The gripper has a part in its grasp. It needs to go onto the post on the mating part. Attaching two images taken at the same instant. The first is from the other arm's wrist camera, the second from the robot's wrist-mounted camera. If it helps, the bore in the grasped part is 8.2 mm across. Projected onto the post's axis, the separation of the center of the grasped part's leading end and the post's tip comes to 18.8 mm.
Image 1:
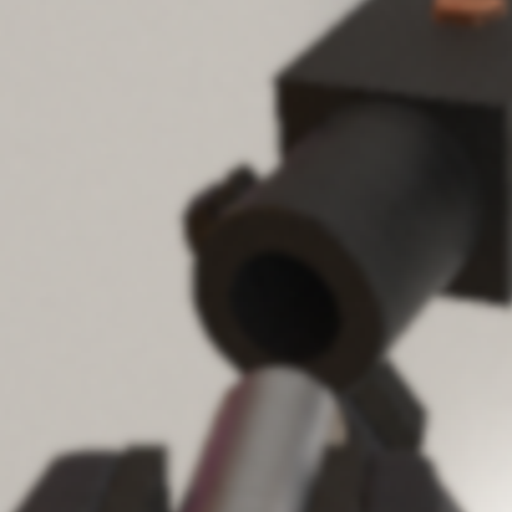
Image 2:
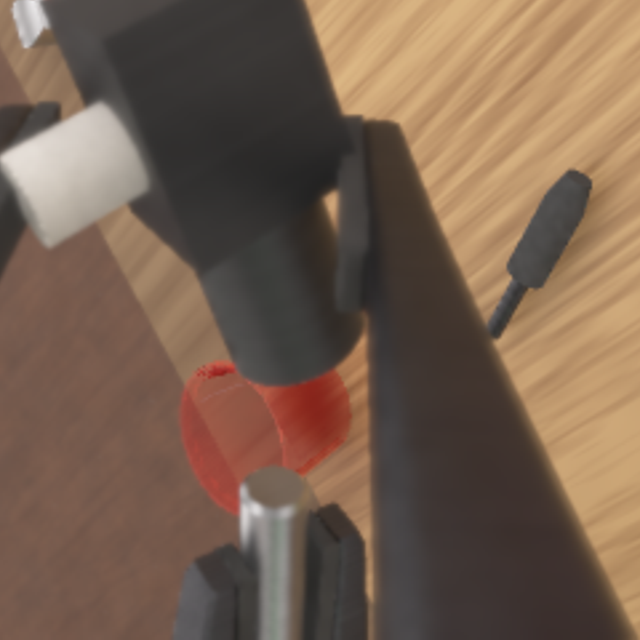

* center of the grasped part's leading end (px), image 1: (284, 307)
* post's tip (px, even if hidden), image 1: (279, 425)
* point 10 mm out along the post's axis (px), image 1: (301, 356)
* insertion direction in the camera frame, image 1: [-0.06, 0.34, -0.94]
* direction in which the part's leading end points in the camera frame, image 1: [-0.36, 0.43, -0.83]
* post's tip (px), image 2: (274, 486)
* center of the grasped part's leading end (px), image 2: (298, 336)
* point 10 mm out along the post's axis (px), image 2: (276, 411)
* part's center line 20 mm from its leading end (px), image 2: (237, 179)
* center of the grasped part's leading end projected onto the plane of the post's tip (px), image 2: (293, 481)
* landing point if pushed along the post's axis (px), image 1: (241, 429)
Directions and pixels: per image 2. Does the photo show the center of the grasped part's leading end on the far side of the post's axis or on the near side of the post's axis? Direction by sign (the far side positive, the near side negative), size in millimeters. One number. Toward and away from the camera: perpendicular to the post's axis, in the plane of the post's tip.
1
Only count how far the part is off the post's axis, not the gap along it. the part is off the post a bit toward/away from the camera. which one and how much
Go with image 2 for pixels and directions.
away, 1 mm
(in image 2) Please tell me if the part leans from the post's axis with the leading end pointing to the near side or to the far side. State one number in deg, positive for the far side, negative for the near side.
4
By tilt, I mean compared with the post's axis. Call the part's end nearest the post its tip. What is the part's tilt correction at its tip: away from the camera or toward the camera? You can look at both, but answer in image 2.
The tip needs 4° toward the camera.
